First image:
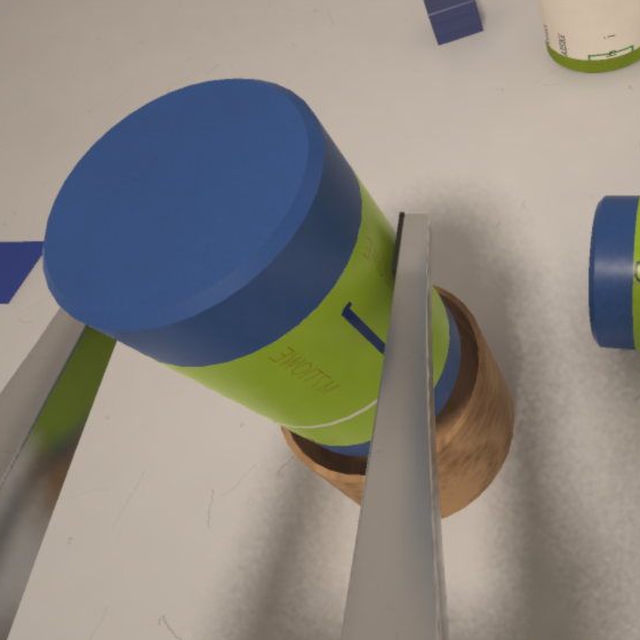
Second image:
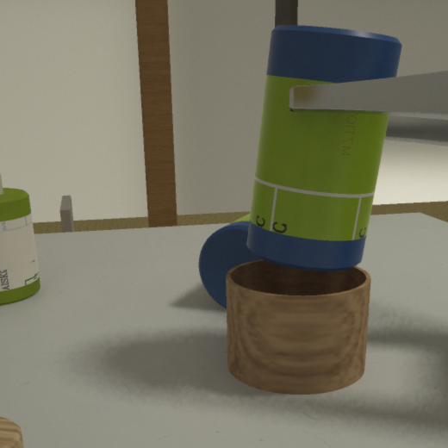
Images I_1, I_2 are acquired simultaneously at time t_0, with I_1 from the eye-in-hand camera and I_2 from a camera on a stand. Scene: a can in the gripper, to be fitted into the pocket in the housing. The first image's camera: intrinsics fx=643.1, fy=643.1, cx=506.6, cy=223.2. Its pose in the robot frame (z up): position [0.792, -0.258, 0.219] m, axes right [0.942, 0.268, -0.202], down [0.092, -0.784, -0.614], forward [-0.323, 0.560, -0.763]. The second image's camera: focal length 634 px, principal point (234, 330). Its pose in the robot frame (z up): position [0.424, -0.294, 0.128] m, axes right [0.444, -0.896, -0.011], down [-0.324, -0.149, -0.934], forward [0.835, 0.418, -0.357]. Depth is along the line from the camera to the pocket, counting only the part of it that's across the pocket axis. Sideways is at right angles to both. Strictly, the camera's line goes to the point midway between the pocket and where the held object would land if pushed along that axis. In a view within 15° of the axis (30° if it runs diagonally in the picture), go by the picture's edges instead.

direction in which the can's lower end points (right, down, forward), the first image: [0.20, 0.52, 0.83]
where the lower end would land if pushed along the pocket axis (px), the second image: (302, 274)
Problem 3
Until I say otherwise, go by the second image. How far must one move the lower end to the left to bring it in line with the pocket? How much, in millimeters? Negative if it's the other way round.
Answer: +2
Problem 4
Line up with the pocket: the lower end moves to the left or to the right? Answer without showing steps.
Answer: left
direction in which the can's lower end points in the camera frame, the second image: [-0.10, 0.92, 0.38]
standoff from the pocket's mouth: 9 mm
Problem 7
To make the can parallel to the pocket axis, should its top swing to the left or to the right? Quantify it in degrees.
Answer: left, 7 degrees
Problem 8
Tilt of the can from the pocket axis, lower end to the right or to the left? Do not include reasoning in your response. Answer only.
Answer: left
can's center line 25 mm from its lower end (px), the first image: (340, 332)
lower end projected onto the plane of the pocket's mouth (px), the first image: (386, 377)
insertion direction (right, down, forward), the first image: [0.20, 0.61, 0.76]
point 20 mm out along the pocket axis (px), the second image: (298, 232)
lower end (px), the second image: (303, 254)
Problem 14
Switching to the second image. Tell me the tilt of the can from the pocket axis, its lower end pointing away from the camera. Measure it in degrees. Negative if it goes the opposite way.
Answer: +1
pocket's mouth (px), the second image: (297, 275)
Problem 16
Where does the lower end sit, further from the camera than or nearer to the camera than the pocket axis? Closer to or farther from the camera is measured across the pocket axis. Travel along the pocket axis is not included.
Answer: further
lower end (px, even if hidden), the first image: (375, 363)
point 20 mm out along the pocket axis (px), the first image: (355, 340)
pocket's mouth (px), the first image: (380, 371)
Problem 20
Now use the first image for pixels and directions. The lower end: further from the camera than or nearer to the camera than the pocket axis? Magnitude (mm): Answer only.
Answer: nearer, 3 mm
